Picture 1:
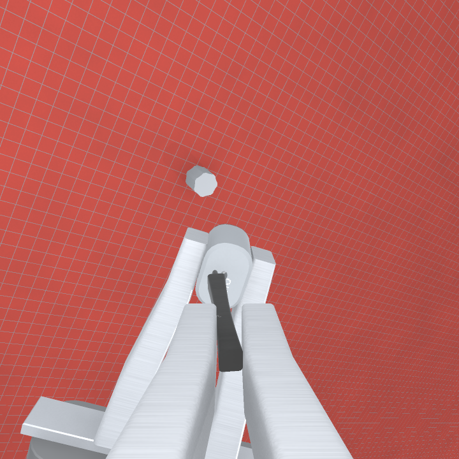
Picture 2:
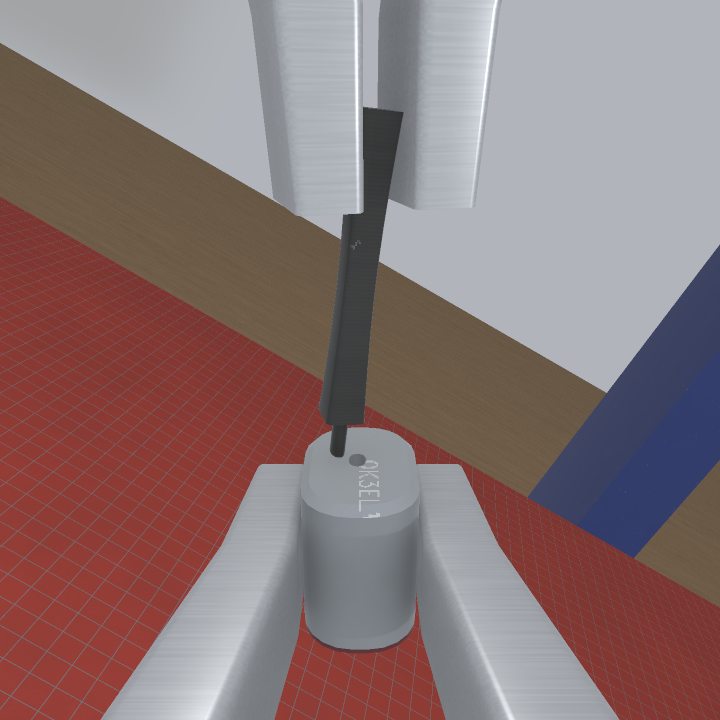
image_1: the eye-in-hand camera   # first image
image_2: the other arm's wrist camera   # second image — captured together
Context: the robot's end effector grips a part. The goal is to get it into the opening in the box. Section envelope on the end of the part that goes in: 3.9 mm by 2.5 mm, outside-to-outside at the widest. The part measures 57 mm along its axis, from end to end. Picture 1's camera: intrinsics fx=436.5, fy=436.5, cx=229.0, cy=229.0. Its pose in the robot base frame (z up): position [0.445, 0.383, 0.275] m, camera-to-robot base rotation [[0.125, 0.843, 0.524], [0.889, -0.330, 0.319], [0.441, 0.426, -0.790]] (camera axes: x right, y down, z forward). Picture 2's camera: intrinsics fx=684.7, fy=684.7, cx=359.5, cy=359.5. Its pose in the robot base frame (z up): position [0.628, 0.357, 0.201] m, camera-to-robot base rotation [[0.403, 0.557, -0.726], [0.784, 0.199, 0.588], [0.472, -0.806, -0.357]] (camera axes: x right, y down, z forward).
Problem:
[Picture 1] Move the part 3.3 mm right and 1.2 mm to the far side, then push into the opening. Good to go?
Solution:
No. Swing the part's tail end 6 degrees left, pivoting on its tip. Turn it 17 degrees clockwise, as seen from its tail end. Then make that move, and push it straight in.
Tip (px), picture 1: (214, 274)
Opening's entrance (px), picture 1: (223, 276)
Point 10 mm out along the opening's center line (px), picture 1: (222, 286)
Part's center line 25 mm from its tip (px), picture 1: (220, 304)
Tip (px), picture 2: (336, 452)
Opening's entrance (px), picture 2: (357, 459)
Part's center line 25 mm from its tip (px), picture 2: (352, 316)
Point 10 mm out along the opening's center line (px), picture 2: (357, 407)
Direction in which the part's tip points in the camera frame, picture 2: [-0.11, 0.93, 0.36]
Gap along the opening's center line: 1.2 mm
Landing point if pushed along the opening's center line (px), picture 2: (337, 458)
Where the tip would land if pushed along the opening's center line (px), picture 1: (215, 273)
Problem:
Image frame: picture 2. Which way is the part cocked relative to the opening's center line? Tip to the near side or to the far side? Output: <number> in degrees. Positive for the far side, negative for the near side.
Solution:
0
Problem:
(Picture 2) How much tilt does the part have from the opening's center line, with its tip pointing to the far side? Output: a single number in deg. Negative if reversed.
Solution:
0
